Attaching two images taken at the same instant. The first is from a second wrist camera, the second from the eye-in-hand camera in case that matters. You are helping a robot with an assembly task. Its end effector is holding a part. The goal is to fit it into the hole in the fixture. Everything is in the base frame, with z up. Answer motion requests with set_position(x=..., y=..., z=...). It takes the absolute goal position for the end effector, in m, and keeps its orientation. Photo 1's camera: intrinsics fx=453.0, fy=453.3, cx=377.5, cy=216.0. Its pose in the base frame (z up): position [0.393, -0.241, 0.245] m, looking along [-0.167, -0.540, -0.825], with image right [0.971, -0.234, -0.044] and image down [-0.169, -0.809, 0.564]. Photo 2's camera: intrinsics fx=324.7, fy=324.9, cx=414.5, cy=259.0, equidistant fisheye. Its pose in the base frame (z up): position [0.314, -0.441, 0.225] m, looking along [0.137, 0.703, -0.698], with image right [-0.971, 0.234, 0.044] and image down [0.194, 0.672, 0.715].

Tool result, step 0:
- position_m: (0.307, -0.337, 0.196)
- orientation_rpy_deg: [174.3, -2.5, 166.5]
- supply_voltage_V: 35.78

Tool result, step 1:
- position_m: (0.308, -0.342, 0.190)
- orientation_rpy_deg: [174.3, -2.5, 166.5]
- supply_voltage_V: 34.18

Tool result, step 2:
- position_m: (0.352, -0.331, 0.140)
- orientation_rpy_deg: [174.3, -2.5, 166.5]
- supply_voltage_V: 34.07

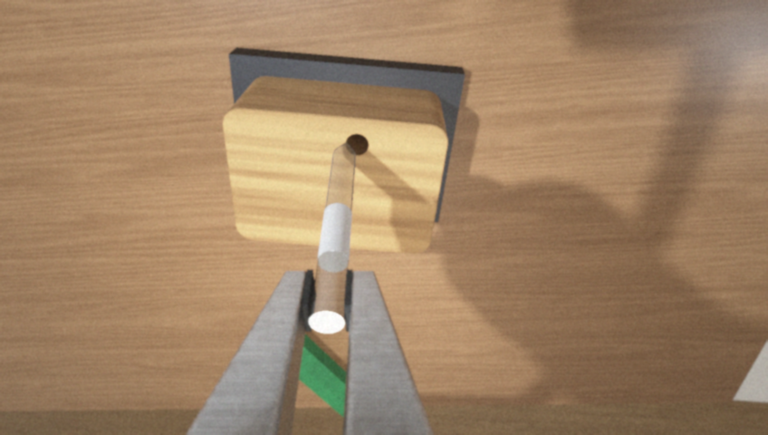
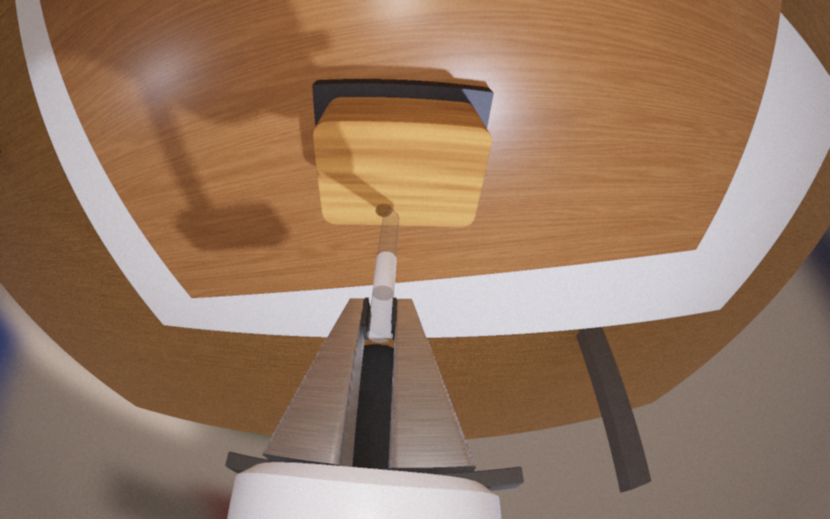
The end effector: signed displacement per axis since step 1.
(0.044, 0.011, -0.050)
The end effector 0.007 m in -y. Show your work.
Now at (0.352, -0.331, 0.140)
Move by (0.000, -0.007, 0.000)
x: 0.352 + 0.000 = 0.352
y: -0.331 - 0.007 = -0.338
z: 0.140 + 0.000 = 0.140
=> set_position(x=0.352, y=-0.338, z=0.140)
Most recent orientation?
[174.3, -2.5, 166.5]
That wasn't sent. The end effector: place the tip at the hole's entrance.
set_position(x=0.357, y=-0.332, z=0.140)
